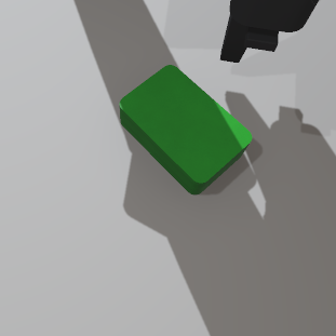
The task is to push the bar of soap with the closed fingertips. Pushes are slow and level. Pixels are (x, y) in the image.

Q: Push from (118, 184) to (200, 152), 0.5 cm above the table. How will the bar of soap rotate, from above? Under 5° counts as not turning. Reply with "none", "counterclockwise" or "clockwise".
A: counterclockwise
